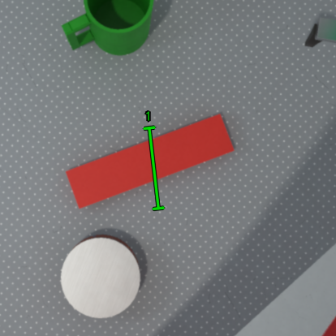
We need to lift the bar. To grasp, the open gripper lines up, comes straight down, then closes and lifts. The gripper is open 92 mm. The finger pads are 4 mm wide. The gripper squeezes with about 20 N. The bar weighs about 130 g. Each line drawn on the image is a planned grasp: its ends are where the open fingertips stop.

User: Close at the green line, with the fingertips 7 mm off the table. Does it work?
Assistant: Yes.
